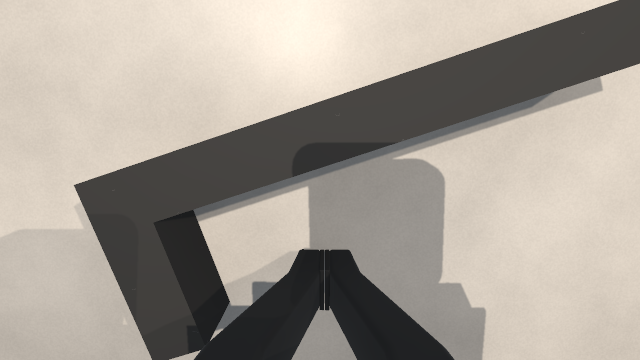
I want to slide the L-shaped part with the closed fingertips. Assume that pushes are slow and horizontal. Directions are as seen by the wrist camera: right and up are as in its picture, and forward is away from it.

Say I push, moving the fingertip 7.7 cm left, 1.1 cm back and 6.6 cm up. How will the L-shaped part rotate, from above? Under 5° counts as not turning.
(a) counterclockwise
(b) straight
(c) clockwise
c
